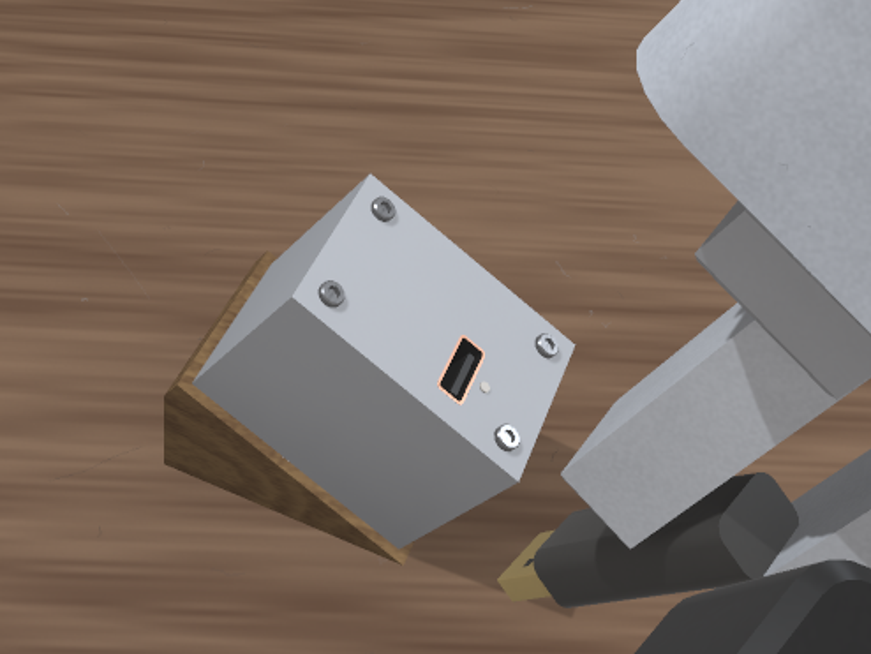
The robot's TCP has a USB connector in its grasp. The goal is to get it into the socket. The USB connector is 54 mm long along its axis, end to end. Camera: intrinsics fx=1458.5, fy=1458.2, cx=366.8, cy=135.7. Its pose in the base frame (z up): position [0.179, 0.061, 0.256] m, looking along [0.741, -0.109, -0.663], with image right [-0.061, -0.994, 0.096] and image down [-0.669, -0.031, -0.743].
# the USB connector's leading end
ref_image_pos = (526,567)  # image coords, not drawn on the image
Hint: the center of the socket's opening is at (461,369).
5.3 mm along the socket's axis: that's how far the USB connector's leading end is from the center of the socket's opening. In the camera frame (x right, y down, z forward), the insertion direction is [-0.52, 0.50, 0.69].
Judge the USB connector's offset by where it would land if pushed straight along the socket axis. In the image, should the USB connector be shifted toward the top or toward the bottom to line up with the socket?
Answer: Toward the top
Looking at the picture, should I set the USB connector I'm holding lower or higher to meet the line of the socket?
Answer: higher
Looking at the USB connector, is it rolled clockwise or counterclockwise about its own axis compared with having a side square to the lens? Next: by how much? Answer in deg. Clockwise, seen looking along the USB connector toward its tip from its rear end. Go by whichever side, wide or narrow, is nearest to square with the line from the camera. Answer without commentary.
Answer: 30° counterclockwise
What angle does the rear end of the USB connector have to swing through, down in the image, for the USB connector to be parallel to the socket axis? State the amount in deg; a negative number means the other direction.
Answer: -8
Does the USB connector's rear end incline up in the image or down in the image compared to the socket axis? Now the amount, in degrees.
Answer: 8° down
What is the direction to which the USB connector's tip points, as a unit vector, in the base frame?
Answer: [0.40, 0.39, -0.83]
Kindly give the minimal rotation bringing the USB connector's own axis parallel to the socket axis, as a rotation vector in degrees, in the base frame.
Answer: [1, 10, 5]
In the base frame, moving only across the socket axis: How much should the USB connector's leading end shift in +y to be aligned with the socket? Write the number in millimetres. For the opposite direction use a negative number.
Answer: +5.3
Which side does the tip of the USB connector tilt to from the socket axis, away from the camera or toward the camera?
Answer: away
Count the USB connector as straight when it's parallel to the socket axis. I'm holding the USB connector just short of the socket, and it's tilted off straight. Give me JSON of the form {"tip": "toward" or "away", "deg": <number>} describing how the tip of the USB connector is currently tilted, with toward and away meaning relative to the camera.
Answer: {"tip": "away", "deg": 8}
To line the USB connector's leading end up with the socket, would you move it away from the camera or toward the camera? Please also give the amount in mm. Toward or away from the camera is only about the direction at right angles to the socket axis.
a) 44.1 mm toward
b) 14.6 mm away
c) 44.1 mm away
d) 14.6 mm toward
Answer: b
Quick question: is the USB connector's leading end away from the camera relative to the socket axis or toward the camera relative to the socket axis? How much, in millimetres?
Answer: 14.6 mm toward
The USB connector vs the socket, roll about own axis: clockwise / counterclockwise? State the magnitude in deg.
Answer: 15° clockwise
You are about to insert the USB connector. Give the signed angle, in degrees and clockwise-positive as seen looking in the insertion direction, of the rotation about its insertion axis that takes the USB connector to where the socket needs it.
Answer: -15°
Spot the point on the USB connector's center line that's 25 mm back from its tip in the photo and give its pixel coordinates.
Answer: (623,549)
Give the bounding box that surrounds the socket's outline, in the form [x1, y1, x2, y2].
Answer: [438, 336, 483, 402]
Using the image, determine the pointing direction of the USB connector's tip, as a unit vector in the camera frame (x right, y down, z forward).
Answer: [-0.49, 0.34, 0.80]
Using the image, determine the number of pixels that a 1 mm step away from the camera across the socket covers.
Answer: 4.1
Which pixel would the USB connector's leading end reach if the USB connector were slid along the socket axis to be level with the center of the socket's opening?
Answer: (507,576)
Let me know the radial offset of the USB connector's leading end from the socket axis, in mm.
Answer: 36.5
